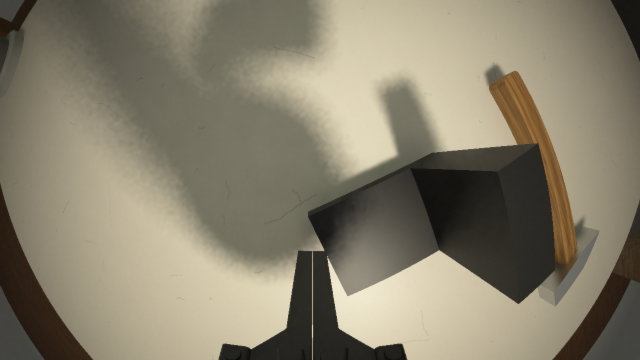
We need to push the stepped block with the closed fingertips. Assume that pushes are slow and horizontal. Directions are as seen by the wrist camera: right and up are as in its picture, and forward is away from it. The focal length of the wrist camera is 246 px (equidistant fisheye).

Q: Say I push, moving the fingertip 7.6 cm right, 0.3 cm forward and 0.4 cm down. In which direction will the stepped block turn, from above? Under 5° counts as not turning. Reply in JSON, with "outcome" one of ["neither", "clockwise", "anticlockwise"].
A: {"outcome": "anticlockwise"}

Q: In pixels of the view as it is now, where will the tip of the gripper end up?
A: (473, 259)
